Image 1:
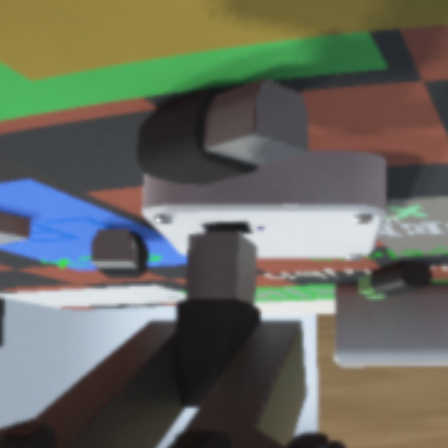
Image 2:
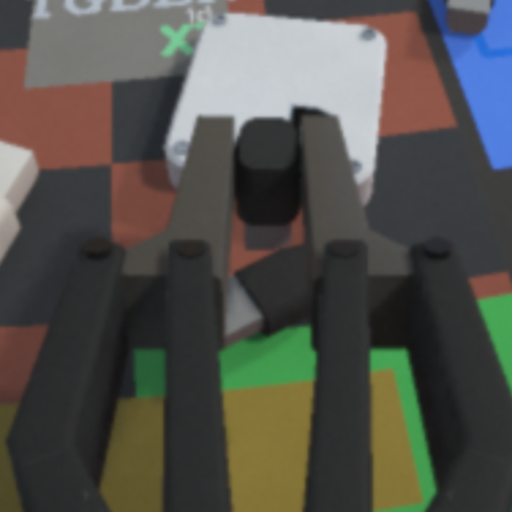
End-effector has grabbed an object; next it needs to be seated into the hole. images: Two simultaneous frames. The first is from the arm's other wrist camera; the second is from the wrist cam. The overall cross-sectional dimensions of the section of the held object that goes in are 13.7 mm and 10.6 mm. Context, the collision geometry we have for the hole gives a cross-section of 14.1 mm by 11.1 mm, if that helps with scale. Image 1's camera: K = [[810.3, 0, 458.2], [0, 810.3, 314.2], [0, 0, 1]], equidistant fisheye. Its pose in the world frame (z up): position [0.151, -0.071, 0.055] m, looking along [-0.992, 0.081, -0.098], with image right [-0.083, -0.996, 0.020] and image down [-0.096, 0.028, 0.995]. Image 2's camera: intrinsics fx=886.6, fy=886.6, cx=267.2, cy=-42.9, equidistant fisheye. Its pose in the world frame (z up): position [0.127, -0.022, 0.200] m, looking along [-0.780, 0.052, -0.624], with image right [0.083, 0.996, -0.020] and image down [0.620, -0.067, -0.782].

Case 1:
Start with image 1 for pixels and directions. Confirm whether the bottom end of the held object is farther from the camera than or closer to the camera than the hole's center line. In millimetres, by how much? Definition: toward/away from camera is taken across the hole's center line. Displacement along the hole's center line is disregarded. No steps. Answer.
42 mm closer
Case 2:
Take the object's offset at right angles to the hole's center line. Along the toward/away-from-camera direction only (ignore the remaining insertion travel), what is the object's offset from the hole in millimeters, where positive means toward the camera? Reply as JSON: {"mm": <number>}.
{"mm": 42}
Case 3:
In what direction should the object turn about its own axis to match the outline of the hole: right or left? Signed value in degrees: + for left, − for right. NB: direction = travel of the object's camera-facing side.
-9
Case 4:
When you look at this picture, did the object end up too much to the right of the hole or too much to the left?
left
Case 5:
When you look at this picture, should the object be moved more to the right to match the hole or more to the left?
right
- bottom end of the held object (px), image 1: (222, 238)
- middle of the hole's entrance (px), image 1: (226, 227)
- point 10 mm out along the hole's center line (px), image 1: (225, 268)
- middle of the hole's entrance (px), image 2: (309, 126)
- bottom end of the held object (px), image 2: (267, 227)
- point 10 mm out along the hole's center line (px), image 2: (309, 102)
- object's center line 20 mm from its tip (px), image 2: (267, 176)
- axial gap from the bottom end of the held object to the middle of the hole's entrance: 11 mm
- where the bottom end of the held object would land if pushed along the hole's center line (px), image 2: (268, 251)
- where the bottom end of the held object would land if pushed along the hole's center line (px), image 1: (224, 183)
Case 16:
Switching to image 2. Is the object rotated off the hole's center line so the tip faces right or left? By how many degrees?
1° left
